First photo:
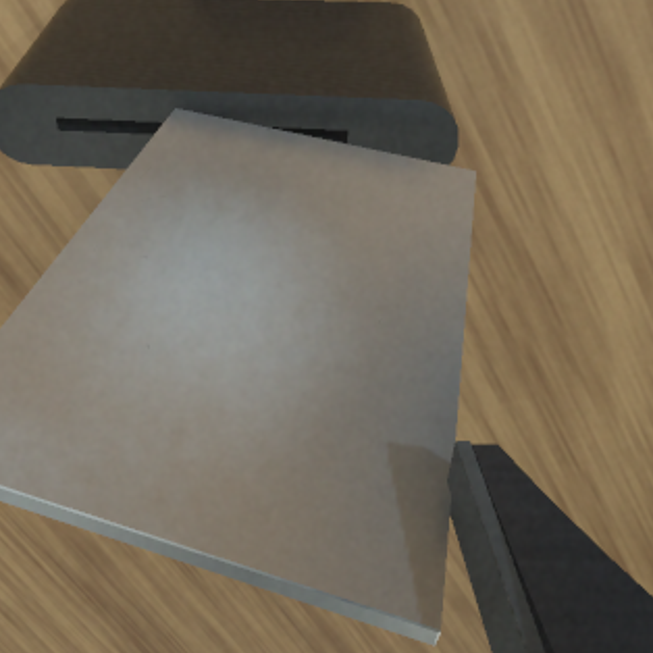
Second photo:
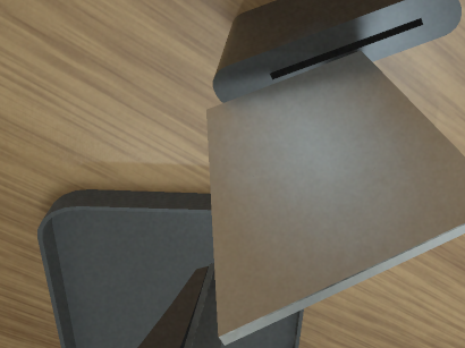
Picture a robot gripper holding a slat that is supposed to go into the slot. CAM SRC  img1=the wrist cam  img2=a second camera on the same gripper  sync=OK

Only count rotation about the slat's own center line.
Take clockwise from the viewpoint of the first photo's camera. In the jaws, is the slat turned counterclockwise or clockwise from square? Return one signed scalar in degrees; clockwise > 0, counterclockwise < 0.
4.4
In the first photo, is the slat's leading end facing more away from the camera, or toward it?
away
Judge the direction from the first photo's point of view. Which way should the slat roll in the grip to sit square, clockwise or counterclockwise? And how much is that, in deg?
4.4 degrees counterclockwise
